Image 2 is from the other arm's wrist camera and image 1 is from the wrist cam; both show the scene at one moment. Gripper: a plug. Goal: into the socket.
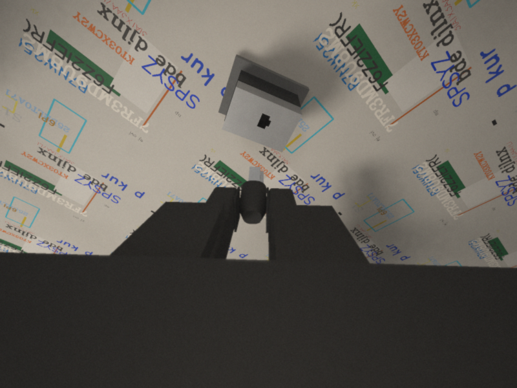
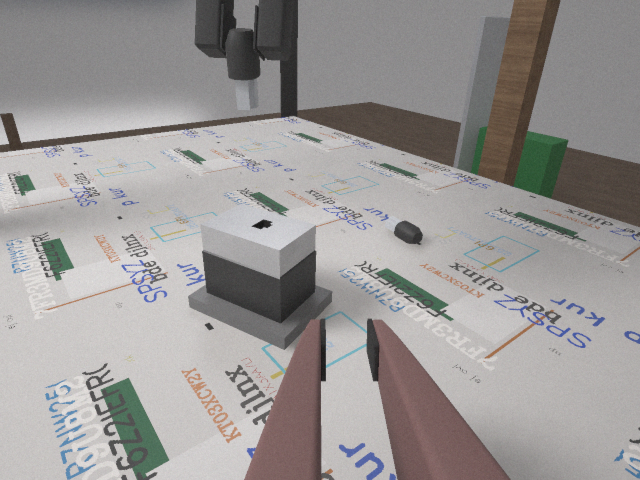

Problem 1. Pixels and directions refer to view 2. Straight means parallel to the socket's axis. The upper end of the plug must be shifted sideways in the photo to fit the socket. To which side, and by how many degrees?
Right, 2°
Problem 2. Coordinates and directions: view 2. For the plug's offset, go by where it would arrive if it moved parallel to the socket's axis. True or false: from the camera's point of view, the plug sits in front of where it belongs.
True
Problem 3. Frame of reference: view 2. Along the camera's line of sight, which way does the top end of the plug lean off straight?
Toward the camera
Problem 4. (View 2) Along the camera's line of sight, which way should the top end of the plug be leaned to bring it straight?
Away from the camera
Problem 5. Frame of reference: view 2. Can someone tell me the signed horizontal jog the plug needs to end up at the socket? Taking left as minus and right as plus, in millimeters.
+5.6 mm
